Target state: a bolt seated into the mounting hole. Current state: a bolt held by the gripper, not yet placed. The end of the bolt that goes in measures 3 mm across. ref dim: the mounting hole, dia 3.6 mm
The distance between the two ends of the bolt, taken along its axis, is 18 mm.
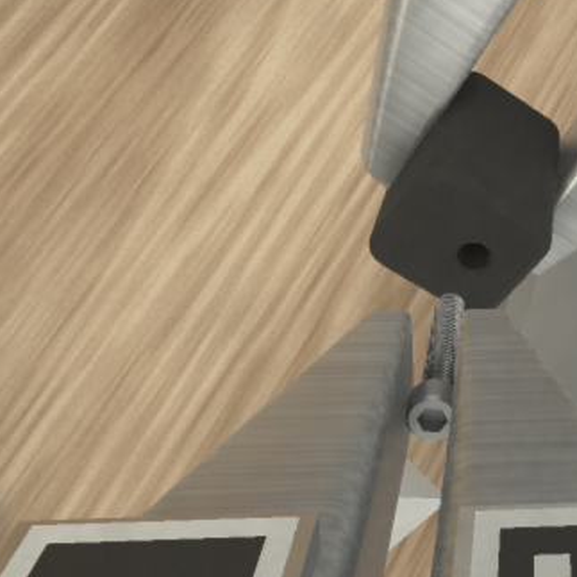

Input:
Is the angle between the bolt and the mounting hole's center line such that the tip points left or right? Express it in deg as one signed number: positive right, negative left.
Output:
-2
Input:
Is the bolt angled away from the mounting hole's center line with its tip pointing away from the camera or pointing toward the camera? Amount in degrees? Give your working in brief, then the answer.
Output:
If it were straight, the bolt would be seen about 41° from end-on
It's seen about 32° from end-on
Its tail end leans 41 - 32 = 9° toward the camera, so its tip points away from the camera
=> away, 9°
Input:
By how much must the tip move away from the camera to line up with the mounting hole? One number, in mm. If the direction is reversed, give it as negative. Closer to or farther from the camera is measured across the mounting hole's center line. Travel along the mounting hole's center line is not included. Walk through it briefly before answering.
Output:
Tip at (450, 305), mounting hole at (473, 259)
Gap along the axis ≈ 3.9 mm
Pushed straight in, it lands at (455, 280)
Its miss has a component of 24.1 px away from the camera
Scale that way ≈ 7.63 px/mm
Offset = 24.1 / 7.63 = 3.2 mm
=> -3.2
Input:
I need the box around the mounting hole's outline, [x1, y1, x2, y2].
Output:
[456, 245, 490, 272]
